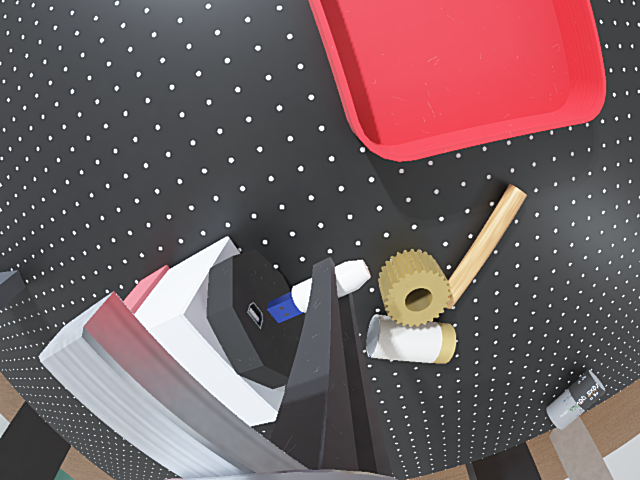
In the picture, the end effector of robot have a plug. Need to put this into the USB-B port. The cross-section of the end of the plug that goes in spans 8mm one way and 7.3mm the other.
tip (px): [273, 311]
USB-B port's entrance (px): [255, 314]
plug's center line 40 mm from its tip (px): [363, 269]
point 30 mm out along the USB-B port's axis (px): [319, 286]
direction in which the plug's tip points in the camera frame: [-0.87, 0.44, 0.21]
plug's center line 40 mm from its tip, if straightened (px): [364, 271]
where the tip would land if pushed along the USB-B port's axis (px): [257, 317]

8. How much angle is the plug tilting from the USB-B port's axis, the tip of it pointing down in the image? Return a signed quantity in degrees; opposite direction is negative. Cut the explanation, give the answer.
+1
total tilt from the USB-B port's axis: 1 degree
